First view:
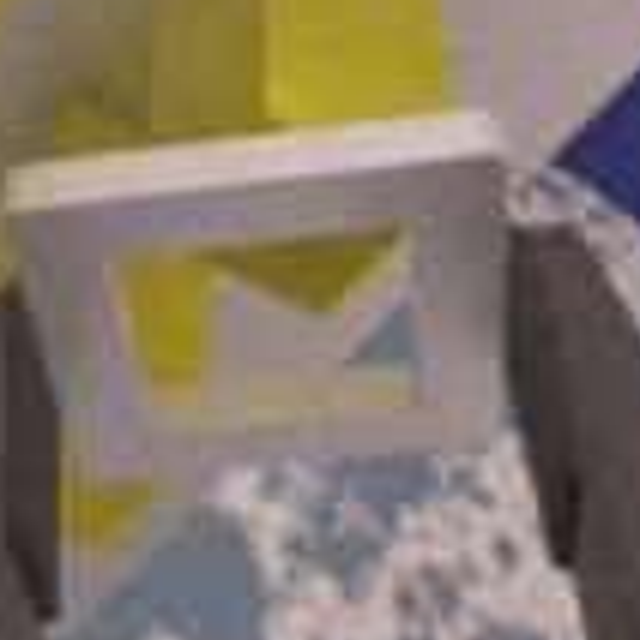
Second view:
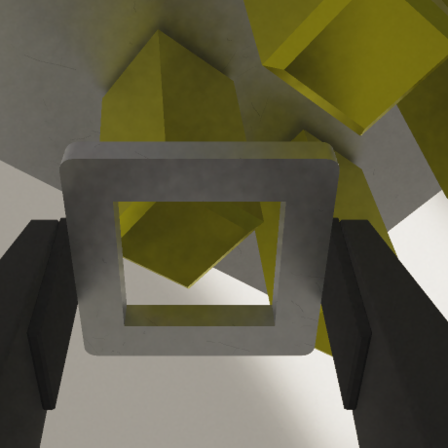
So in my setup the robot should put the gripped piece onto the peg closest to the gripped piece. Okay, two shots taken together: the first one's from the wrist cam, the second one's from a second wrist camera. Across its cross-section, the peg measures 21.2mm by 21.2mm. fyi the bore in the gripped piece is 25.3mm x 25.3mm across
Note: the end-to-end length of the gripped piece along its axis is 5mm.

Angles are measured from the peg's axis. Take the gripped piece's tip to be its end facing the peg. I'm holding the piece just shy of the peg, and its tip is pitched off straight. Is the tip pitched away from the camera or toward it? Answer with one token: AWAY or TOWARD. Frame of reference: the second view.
AWAY
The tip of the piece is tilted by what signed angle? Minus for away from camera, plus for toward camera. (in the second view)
-7°
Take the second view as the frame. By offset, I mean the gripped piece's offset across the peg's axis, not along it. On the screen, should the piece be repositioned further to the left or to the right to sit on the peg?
It should be repositioned further to the left.
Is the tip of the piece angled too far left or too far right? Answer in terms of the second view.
Too far right
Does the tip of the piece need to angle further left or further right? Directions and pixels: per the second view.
Further left
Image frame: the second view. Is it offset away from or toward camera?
Toward
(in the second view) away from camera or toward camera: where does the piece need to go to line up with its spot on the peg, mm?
away from camera, 3.3 mm
